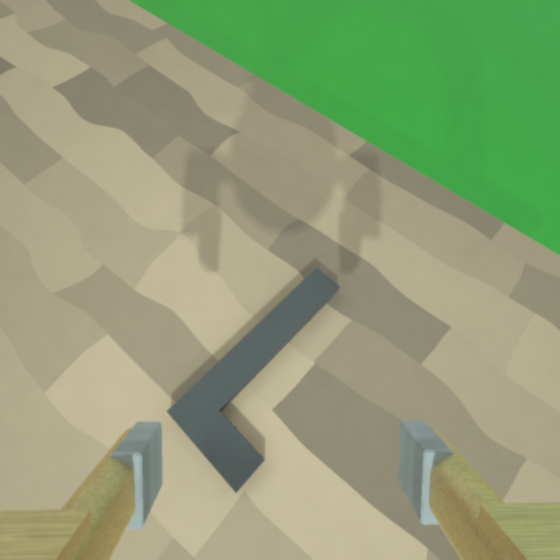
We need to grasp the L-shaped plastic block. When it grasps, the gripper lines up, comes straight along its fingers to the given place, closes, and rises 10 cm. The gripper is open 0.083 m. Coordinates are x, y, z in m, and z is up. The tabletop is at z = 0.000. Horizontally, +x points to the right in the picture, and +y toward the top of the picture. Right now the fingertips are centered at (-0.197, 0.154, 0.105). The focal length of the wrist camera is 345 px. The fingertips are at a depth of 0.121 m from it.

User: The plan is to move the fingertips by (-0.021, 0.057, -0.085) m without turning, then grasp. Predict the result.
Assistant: The fingers miss it, and close on air.

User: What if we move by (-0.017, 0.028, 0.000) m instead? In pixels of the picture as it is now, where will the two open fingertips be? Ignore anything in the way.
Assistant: (128, 371) and (345, 371)

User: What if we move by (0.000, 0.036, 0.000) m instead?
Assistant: (175, 352) and (385, 352)

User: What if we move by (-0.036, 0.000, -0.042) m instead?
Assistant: (108, 451) and (289, 450)

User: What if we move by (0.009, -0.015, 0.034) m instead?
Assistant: (149, 526) and (489, 521)

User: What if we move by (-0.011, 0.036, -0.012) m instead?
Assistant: (158, 357) and (351, 357)

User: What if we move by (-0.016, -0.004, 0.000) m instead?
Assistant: (112, 466) and (353, 463)

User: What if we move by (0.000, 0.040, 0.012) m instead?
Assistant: (169, 331) and (393, 331)
